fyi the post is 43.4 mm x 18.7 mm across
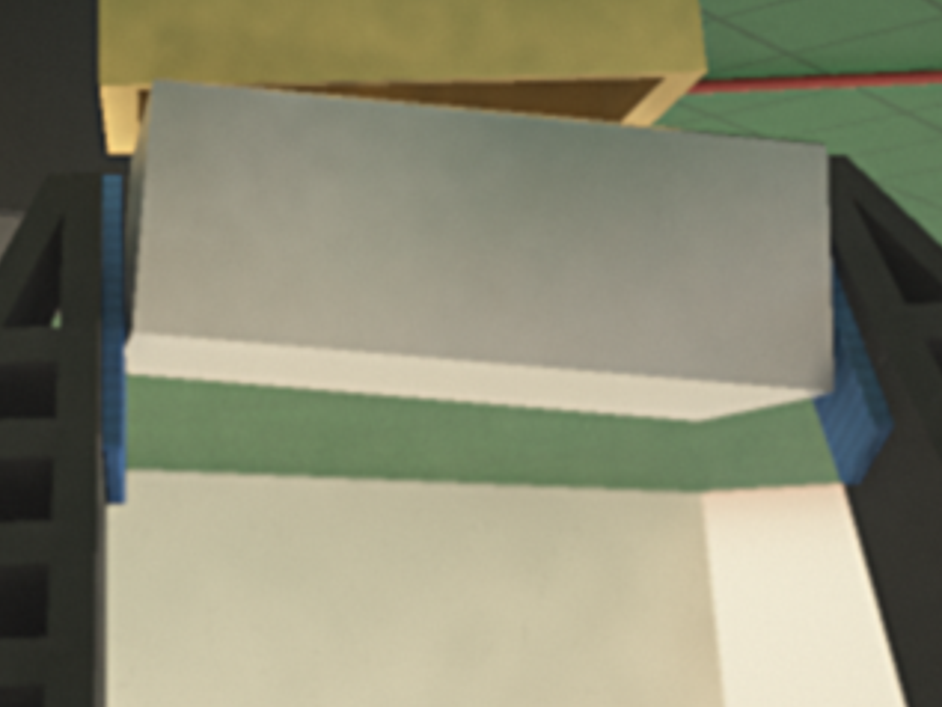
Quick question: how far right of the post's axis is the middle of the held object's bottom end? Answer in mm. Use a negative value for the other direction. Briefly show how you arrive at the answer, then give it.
Leading end at (453, 149), post at (387, 115)
Gap along the axis ≈ 3.3 mm
Pushed straight on, it lands at (449, 107)
Its miss has a component of 63.2 px right
Scale that way ≈ 13.23 px/mm
Offset = 63.2 / 13.23 = 4.8 mm
Answer: 4.8
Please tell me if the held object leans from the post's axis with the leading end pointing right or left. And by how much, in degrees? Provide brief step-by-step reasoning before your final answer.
Leading end at (453, 149)
10 mm back along its center line: (449, 280)
If it were straight, that would be at (462, 280)
The difference has a component of 13.6 px left
At about 13.73 px/mm, that's 13.6 / 13.73 = 1.0 mm
Its tail end leans asin(1.0 / 10) = 6° that way, so its leading end points right
Answer: right, 6°
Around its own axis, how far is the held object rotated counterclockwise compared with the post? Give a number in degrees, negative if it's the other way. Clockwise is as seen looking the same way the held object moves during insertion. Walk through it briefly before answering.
Across its leading end, its midline runs from (141, 120) to (755, 178)
Matched to the post, that would run from (140, 127) to (766, 172)
So it's rolled about 5° clockwise
Answer: -5
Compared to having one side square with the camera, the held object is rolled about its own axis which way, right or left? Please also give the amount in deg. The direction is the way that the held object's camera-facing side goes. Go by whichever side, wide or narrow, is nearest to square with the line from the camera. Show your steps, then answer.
Across its leading end, its midline runs from (141, 120) to (755, 178)
Square to the camera, that would run from (145, 140) to (781, 159)
So it's rolled about 14° right
Answer: right, 14°
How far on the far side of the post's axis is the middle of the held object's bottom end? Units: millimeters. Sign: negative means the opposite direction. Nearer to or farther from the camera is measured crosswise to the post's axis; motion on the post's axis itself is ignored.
-1.0
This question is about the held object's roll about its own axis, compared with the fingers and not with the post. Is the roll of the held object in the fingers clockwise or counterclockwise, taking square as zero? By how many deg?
clockwise, 5°
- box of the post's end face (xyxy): [100, 71, 706, 153]
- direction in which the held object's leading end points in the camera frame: [0.07, -0.97, 0.25]
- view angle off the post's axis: 74°
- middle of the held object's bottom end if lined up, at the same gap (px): (389, 157)
